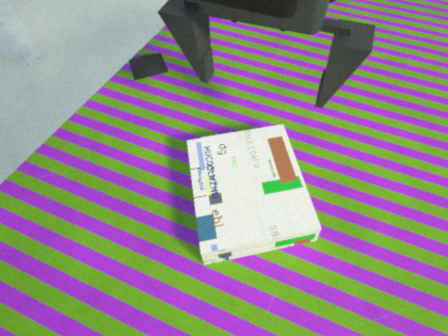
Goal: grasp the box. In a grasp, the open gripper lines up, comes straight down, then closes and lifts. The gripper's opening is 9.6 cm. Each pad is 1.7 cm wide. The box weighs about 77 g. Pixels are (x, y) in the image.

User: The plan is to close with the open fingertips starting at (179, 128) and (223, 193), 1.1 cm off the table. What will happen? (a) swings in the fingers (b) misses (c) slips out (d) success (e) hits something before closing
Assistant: e
